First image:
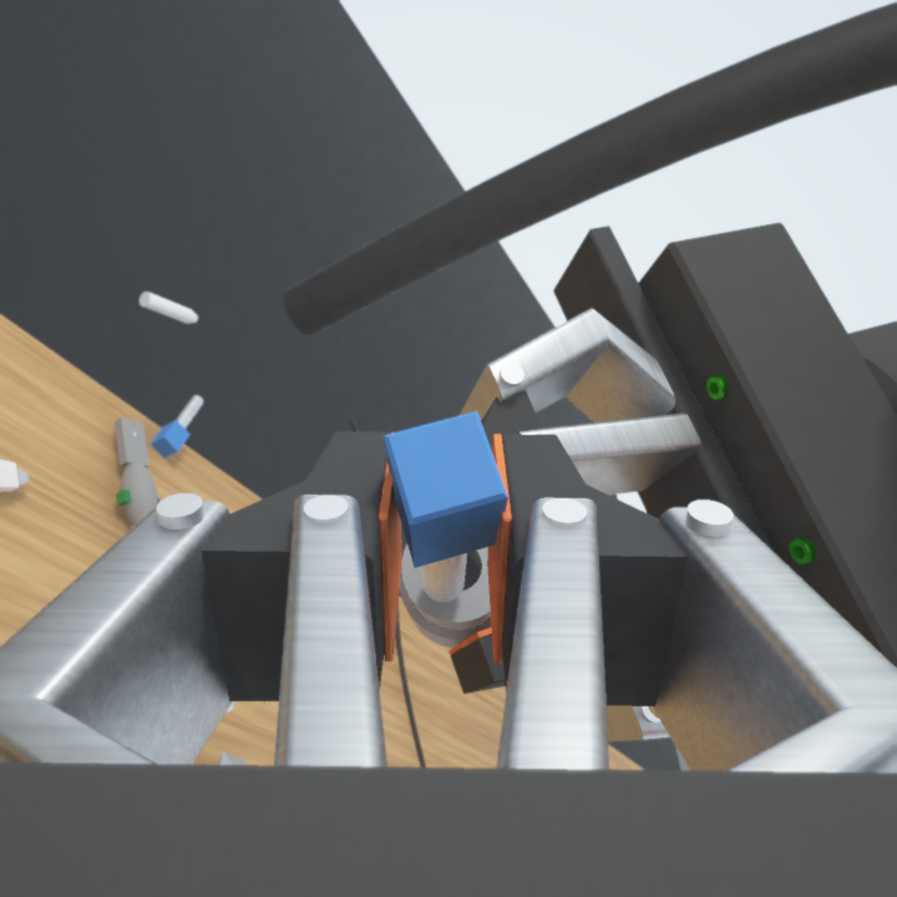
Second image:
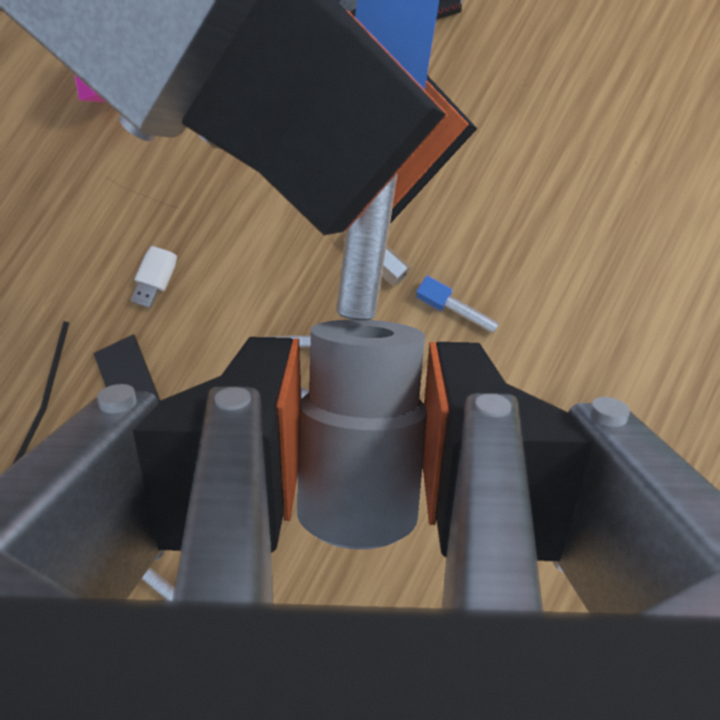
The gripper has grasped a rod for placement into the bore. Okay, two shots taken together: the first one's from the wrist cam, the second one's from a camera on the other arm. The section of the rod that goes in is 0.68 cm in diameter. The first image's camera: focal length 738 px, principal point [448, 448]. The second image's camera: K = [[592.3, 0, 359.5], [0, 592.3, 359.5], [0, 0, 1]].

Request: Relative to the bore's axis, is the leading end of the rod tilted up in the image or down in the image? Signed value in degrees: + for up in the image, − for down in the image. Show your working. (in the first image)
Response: Leading end at [443, 582]
30 mm back along its center line: [444, 519]
If it were straight, that would be at [437, 543]
The difference has a component of 23.6 px up in the image
At about 7.7 px/mm, that's 23.6 / 7.7 = 3.1 mm
Its rear end leans asin(3.1 / 30) = 6° that way, so its leading end points down in the image
=> -6
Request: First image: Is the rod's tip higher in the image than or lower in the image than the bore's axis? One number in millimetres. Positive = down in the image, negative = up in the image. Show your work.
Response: Leading end at [443, 582], bore at [456, 566]
Gap along the axis ≈ 1.9 mm
Pushed straight in, it lands at [443, 584]
Its miss has a component of 18.7 px down in the image
Scale that way ≈ 5.95 px/mm
Offset = 18.7 / 5.95 = 3.1 mm
=> 3.1
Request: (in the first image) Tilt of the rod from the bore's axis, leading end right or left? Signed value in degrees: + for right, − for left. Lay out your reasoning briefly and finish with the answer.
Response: Leading end at [443, 582]
30 mm back along its center line: [444, 519]
If it were straight, that would be at [437, 543]
The difference has a component of 6.6 px right
At about 7.86 px/mm, that's 6.6 / 7.86 = 0.8 mm
Its rear end leans asin(0.8 / 30) = 2° that way, so its leading end points left
=> -2
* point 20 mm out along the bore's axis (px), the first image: [455, 539]
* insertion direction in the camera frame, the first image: [0.02, 0.34, 0.94]
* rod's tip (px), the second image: [355, 315]
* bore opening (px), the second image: [367, 331]
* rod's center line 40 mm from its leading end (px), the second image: [392, 50]
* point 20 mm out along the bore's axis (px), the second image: [375, 205]
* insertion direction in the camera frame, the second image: [-0.05, 0.96, 0.28]
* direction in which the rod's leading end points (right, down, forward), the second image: [-0.14, 0.93, 0.33]
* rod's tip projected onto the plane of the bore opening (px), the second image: [354, 326]
